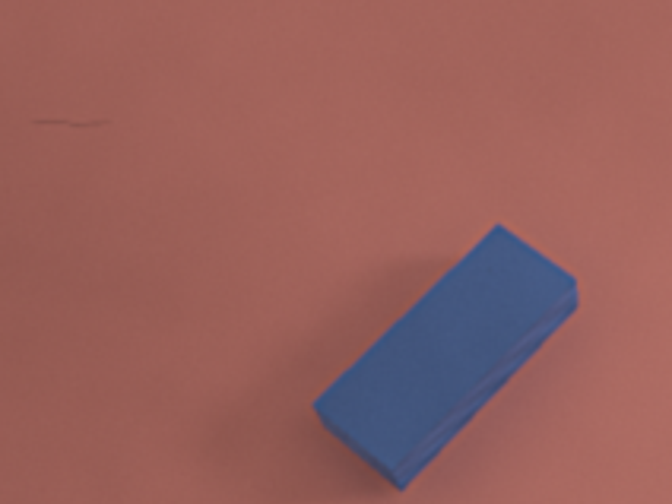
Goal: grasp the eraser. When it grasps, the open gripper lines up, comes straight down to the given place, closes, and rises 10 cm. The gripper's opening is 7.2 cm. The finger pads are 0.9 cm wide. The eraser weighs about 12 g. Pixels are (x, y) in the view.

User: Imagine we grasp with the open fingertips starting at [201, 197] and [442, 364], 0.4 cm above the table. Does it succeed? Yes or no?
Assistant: No
